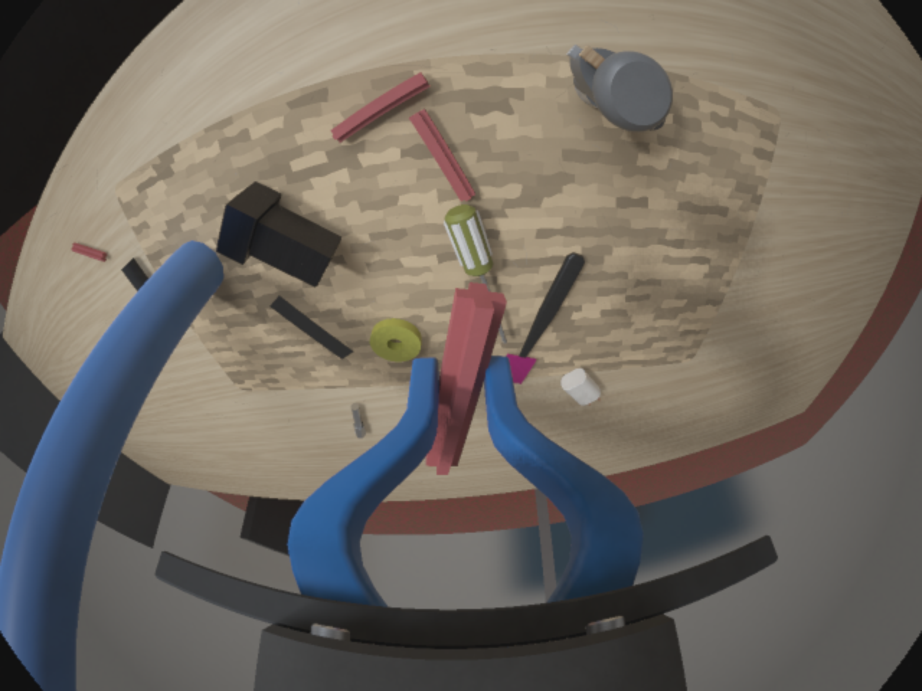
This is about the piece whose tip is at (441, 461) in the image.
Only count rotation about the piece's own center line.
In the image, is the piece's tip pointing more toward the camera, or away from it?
away
